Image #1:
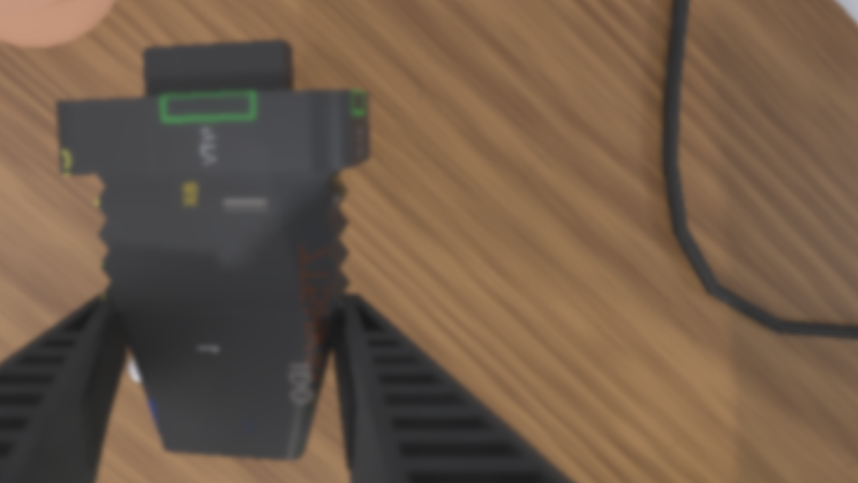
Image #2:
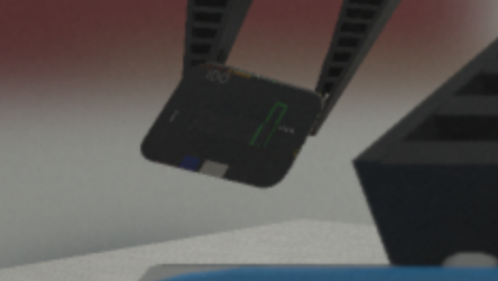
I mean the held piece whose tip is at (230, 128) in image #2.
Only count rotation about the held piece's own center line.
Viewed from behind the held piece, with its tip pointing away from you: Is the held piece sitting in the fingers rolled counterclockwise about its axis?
Yes
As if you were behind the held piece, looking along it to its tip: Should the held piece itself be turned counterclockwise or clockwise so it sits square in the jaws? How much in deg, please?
Clockwise, 14°
